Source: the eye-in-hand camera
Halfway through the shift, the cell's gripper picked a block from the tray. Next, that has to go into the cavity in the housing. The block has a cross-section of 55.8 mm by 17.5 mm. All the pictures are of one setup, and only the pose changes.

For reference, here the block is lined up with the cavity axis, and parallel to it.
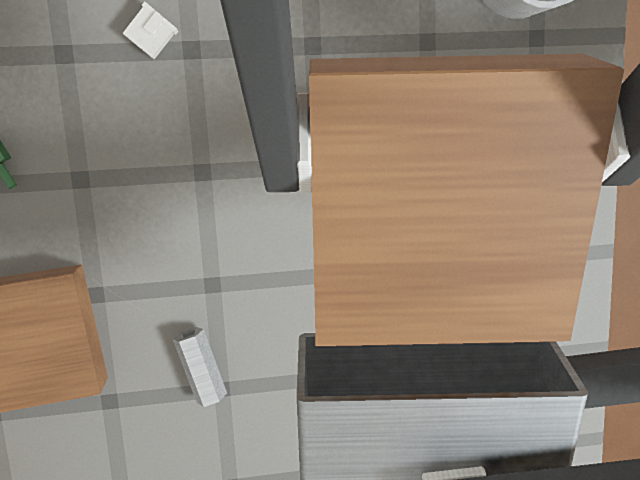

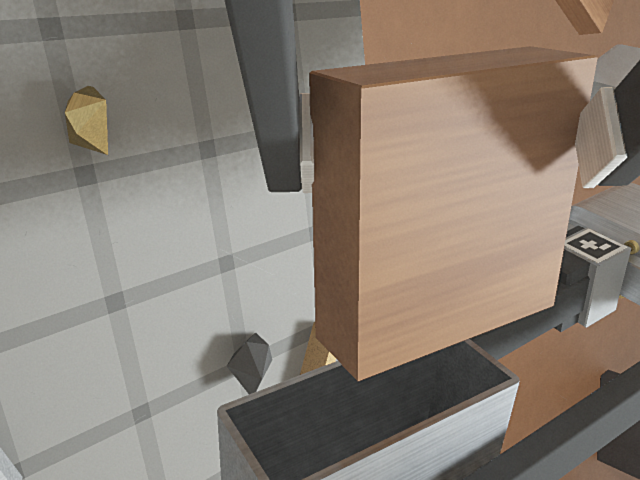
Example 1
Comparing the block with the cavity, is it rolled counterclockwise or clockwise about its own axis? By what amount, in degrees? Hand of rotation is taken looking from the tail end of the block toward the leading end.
Clockwise, 2.6 degrees
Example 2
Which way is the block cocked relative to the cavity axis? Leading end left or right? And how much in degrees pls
Right, 3.9 degrees
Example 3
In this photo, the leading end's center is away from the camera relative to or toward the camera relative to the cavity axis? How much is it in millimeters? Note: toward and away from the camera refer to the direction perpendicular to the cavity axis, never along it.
Away, 16 mm
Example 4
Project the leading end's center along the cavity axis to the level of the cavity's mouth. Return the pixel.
[433, 356]

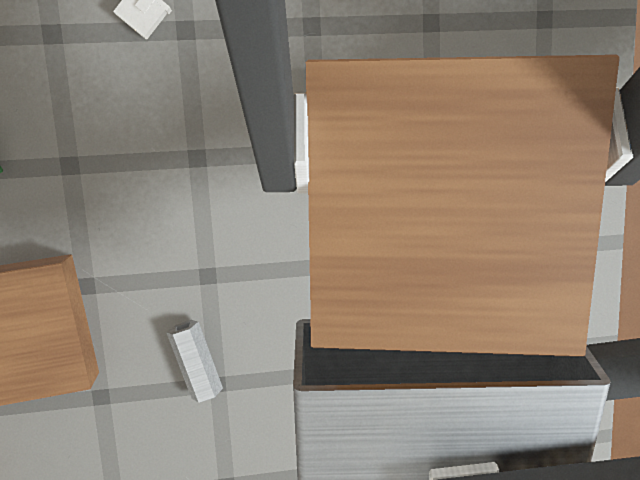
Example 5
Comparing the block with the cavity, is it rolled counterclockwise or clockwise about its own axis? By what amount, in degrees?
Clockwise, 6.2 degrees
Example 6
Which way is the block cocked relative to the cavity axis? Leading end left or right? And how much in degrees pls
Right, 2.0 degrees
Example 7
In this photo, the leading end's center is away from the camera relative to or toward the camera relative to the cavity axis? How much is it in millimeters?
Away, 1 mm
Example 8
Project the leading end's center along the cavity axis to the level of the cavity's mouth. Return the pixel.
[439, 346]

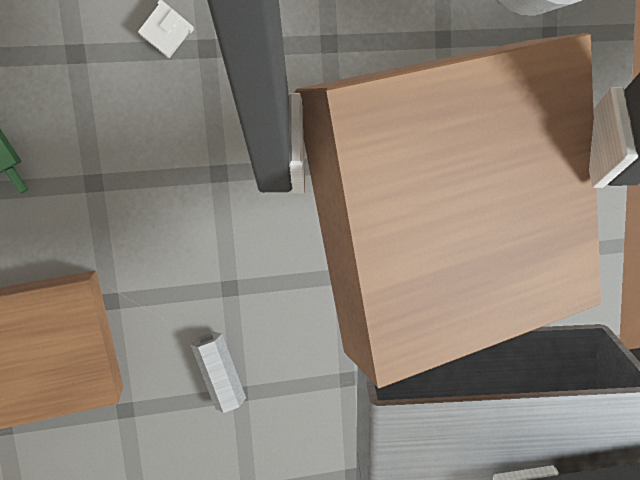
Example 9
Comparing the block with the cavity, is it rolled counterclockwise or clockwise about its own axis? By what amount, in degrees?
Counterclockwise, 18.1 degrees
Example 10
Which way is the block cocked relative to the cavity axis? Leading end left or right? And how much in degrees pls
Right, 11.2 degrees
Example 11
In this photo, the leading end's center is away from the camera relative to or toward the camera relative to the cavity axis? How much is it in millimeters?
Toward, 6 mm
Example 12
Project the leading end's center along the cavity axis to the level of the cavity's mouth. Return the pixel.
[468, 370]

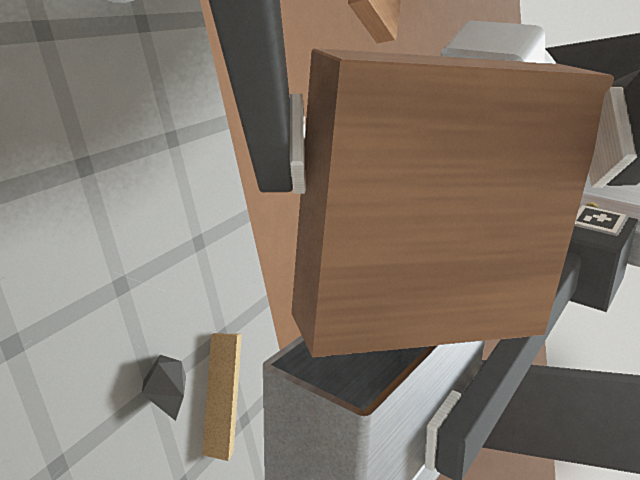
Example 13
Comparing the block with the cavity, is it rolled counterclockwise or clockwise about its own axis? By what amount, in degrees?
Clockwise, 37.4 degrees
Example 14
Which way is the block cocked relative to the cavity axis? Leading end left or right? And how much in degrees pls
Left, 3.1 degrees
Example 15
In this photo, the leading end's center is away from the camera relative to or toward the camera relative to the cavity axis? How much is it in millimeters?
Toward, 4 mm
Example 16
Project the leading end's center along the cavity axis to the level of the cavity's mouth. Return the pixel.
[417, 333]

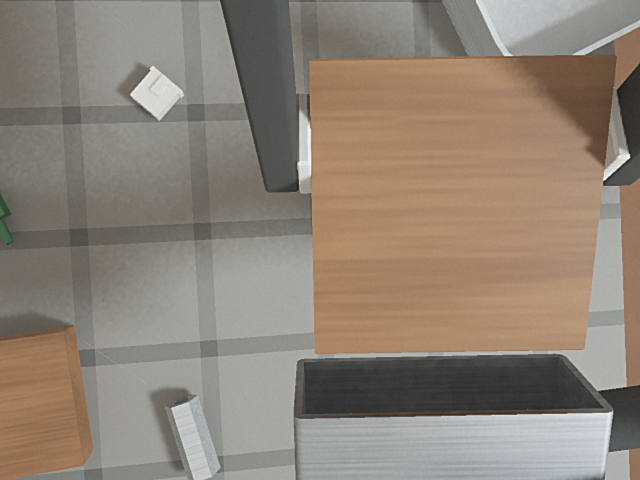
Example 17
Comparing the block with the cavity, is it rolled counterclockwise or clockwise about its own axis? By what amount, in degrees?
0.0 degrees
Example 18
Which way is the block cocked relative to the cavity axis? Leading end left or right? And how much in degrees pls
Left, 0.2 degrees
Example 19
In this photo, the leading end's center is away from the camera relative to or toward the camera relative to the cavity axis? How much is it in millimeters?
Away, 2 mm
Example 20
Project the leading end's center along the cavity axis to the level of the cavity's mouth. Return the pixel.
[439, 378]

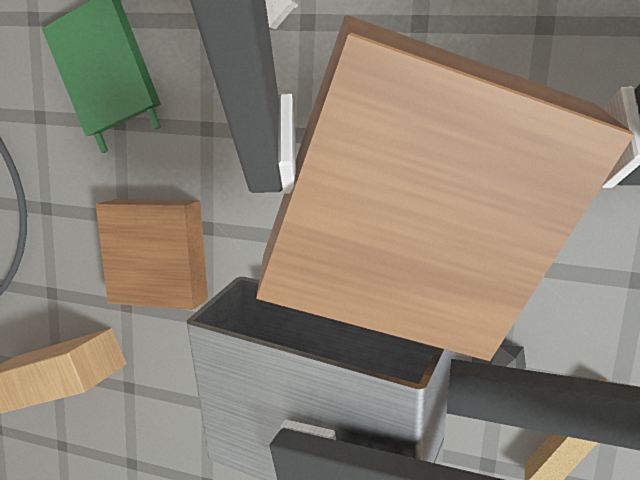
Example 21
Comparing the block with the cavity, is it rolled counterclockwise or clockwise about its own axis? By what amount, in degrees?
Counterclockwise, 26.4 degrees
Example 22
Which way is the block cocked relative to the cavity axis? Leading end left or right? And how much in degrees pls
Left, 20.5 degrees
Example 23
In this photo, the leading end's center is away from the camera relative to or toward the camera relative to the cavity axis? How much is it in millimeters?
Toward, 8 mm
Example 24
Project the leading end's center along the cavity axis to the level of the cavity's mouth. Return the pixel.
[373, 343]

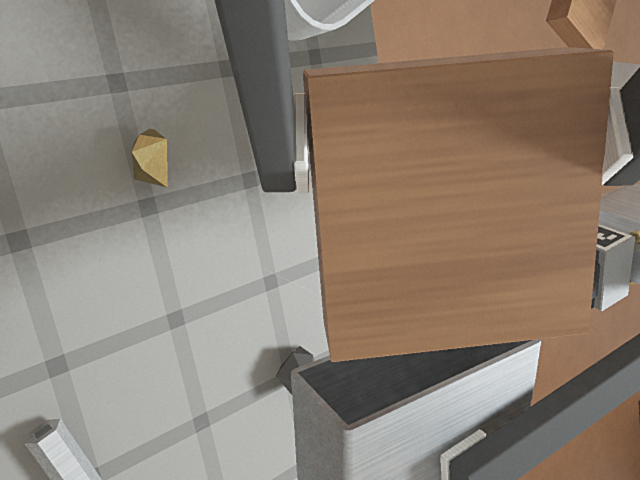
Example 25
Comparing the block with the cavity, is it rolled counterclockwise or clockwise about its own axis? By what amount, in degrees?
Clockwise, 26.5 degrees
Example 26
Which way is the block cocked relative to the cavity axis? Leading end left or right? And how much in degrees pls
Right, 3.6 degrees
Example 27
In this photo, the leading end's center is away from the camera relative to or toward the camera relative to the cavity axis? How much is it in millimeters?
Toward, 15 mm
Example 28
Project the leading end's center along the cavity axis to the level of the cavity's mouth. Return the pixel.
[444, 394]
